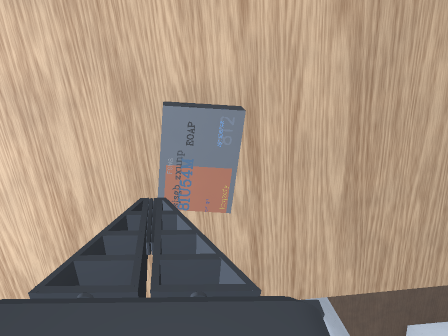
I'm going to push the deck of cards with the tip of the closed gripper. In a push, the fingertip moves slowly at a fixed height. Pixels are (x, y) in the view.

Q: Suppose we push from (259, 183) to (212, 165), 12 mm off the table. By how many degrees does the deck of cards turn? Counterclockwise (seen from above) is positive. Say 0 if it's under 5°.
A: 0
